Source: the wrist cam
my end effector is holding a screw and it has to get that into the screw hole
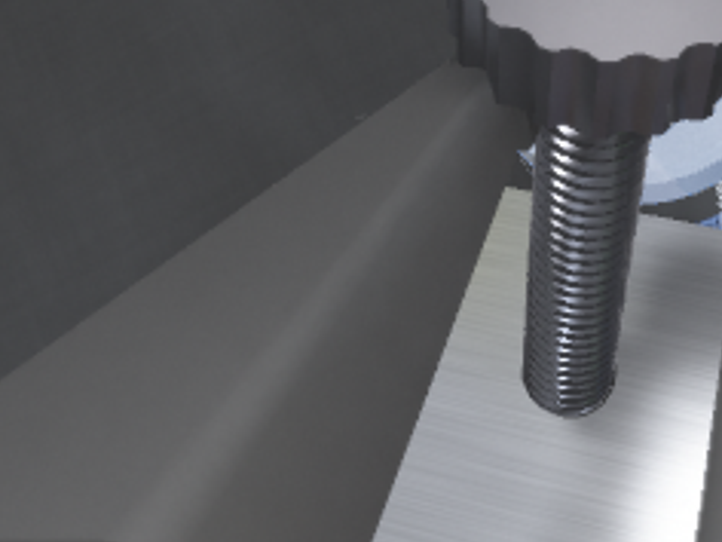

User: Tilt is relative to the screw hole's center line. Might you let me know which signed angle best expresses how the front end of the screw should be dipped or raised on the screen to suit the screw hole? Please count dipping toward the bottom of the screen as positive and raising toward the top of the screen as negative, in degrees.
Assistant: -22°
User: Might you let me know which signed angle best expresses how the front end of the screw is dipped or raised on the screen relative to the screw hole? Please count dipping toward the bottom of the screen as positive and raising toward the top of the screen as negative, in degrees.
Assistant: +22°
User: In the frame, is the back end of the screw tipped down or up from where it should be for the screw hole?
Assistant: up
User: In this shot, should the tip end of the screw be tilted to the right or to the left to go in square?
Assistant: It should be tilted to the right.
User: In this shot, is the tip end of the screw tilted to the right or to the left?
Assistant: It's tilted to the left.
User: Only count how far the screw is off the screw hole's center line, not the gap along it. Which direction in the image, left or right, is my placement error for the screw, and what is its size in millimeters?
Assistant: Right, 1.6 mm
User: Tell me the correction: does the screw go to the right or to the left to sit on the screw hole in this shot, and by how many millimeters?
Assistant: To the left, 1.6 millimeters
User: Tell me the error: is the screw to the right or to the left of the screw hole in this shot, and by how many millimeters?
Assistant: To the right, 1.6 millimeters
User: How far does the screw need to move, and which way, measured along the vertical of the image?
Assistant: 3.4 mm toward the top
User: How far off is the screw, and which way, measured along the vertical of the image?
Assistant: 3.4 mm toward the bottom
